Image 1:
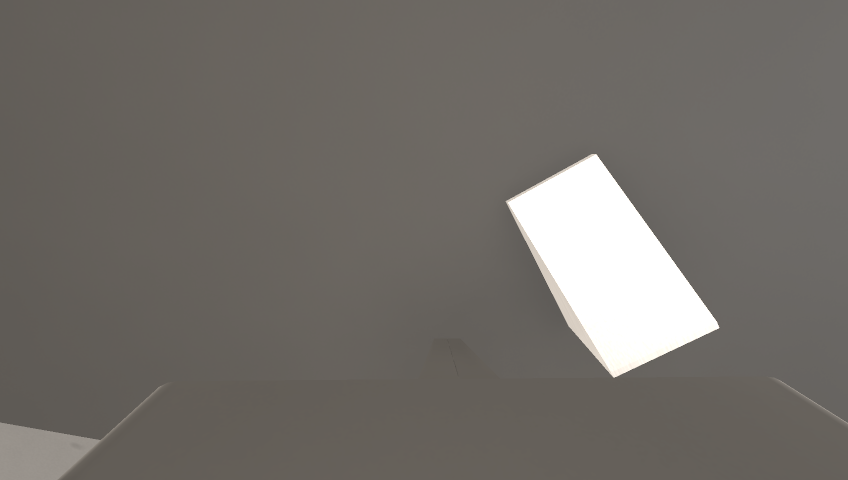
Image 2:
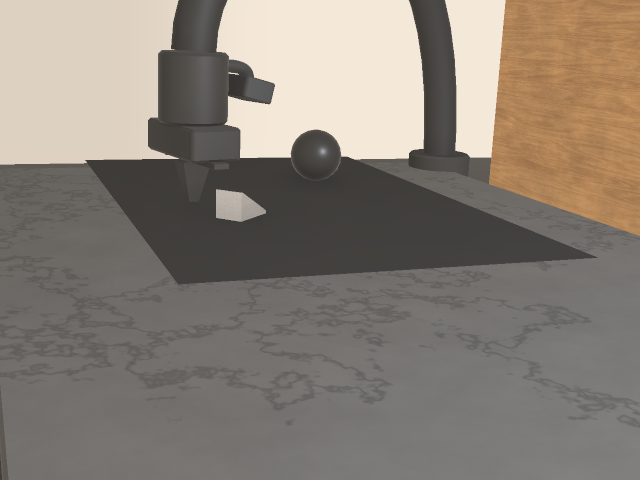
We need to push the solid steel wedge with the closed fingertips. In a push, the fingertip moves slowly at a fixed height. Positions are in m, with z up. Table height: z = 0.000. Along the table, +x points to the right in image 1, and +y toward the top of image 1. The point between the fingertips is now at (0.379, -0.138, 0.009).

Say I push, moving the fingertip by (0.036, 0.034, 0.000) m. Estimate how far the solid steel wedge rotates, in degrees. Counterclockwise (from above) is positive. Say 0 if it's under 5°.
-26

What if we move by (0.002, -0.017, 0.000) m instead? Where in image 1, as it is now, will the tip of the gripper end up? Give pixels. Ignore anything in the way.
(451, 394)

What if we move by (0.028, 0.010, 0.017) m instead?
(549, 352)

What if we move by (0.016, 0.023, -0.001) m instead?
(497, 286)

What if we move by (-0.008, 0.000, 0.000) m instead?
(422, 352)

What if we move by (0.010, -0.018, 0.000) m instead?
(475, 397)
